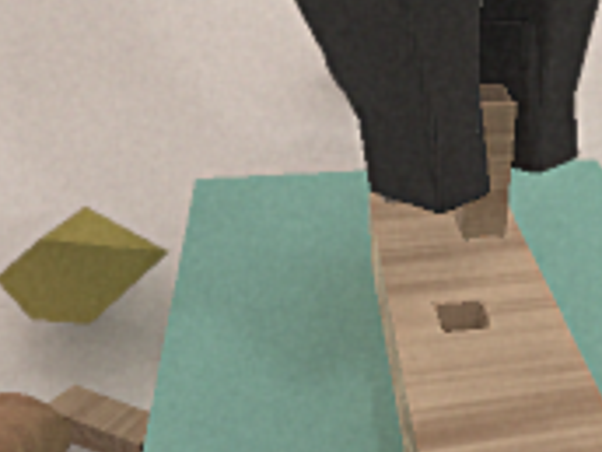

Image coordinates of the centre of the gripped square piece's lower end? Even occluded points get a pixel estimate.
(479, 227)
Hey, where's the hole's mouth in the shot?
(462, 314)
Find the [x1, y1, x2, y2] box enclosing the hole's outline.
[434, 298, 490, 331]
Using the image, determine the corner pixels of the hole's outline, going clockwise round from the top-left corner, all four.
(434, 303), (480, 298), (490, 326), (442, 331)
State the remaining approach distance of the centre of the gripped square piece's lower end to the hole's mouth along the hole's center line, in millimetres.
10.7 mm
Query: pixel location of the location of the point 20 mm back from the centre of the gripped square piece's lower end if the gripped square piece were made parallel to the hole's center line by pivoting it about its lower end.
(483, 115)
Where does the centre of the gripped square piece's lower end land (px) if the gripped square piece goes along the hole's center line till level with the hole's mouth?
(476, 280)
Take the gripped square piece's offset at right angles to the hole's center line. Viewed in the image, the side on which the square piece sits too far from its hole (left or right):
Right
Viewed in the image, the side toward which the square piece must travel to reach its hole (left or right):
Left
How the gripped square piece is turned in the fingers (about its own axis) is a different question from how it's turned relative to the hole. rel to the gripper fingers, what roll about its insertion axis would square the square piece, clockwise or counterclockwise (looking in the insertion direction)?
counterclockwise
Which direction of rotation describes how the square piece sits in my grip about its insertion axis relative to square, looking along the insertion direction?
Clockwise
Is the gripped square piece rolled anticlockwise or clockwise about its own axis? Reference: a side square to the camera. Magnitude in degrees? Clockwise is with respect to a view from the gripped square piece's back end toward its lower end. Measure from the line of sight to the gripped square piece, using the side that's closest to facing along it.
Can't tell exactly from this view: somewhere between 9 degrees anticlockwise and 40 degrees anticlockwise. A closer look or another angle would help.
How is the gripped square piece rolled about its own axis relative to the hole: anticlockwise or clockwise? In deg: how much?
Unclear from this view: probably between 5 degrees clockwise and 26 degrees anticlockwise. A closer look or another angle would help.
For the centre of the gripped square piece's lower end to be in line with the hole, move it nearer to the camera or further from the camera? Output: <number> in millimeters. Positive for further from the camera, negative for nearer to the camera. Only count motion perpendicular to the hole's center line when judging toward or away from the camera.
-10.2
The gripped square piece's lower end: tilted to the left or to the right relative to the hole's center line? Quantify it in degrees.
left, 1 degree
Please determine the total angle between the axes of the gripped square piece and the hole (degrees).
3 degrees
